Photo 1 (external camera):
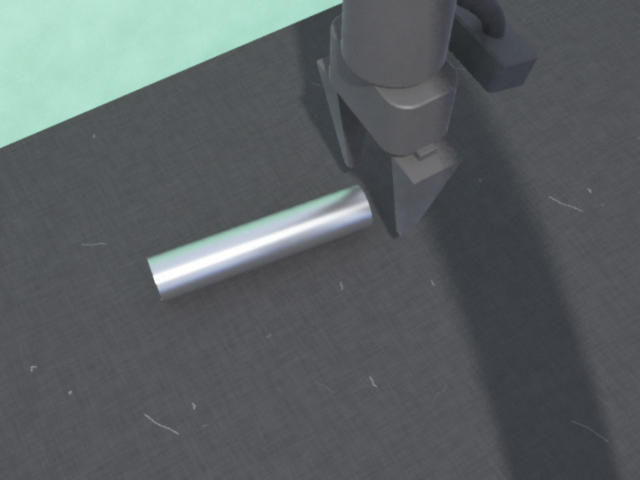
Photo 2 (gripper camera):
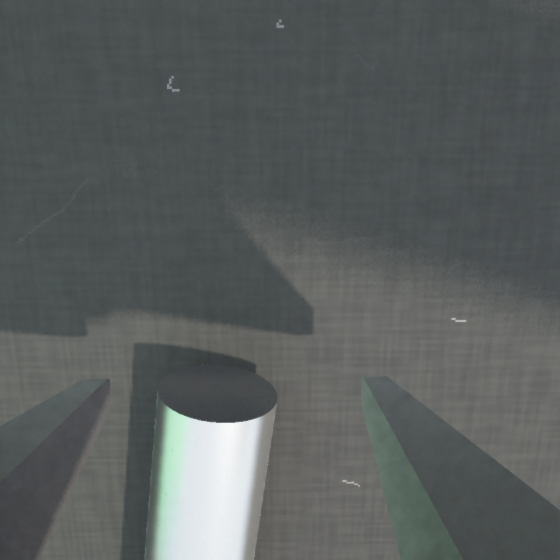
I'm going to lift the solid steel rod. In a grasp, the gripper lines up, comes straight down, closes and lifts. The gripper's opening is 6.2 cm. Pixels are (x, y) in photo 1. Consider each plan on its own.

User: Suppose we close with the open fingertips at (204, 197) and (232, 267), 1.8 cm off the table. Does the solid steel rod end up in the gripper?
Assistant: No

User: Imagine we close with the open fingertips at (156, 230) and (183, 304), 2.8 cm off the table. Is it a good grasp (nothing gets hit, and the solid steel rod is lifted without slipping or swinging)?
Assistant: No.
